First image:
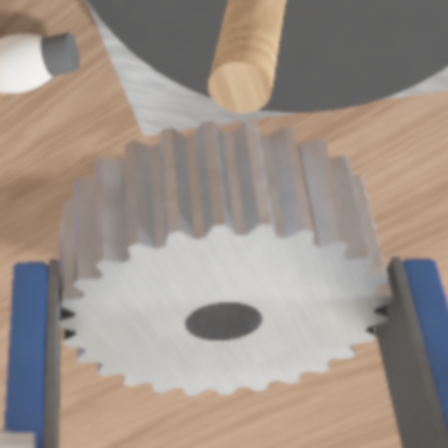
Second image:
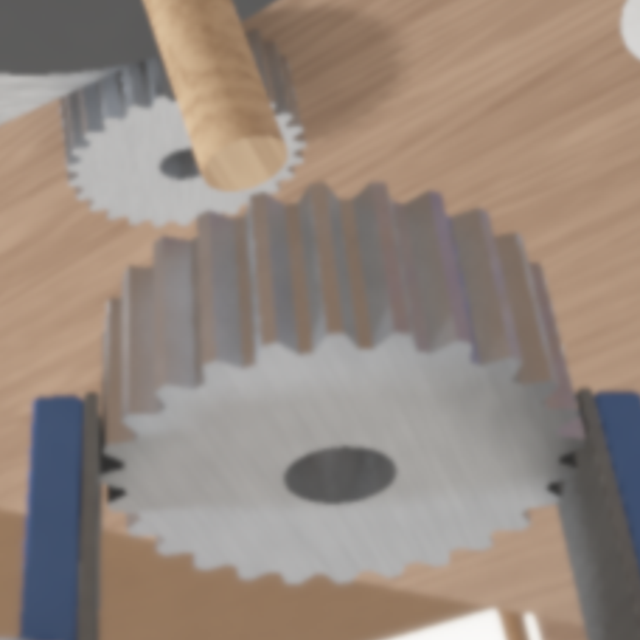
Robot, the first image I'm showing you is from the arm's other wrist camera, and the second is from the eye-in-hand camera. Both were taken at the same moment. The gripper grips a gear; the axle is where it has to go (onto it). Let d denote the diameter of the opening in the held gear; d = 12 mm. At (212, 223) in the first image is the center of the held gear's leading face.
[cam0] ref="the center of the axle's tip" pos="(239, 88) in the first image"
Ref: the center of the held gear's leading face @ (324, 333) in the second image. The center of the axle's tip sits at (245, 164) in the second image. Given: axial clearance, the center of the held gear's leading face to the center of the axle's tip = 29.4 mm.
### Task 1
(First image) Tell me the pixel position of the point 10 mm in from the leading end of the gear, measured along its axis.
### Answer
(218, 274)

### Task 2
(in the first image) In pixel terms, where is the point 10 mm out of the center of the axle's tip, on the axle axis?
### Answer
(233, 121)

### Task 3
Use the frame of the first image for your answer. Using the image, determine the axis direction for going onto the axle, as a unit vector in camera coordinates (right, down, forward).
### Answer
[0.21, -0.66, 0.72]

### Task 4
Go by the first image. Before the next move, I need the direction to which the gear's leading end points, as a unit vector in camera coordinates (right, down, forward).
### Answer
[-0.02, -0.77, 0.63]

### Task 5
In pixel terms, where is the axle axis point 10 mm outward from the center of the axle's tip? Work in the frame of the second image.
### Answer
(267, 227)

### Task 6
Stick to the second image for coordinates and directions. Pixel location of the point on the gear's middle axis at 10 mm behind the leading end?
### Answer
(332, 406)

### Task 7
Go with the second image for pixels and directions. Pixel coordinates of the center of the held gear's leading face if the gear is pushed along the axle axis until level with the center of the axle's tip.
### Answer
(251, 133)

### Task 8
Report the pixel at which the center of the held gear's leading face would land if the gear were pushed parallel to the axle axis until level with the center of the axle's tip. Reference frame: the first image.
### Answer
(234, 115)

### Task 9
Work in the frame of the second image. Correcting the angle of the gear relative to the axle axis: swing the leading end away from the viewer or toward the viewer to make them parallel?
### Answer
Toward

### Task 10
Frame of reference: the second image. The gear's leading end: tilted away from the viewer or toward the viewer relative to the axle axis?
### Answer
Away

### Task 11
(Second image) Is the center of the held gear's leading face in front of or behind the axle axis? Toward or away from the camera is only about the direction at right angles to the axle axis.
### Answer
In front

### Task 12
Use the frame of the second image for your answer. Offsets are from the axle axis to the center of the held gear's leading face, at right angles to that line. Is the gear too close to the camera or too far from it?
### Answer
Too close

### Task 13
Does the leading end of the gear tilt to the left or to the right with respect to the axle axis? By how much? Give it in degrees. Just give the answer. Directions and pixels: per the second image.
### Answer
Right, 11°

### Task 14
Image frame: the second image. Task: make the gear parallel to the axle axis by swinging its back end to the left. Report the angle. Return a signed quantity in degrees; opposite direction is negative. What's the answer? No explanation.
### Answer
-11

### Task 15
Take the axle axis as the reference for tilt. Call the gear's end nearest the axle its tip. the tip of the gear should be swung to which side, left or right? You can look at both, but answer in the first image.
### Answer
right

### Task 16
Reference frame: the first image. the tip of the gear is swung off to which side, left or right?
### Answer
left

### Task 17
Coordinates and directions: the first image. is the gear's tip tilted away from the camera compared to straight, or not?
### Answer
no
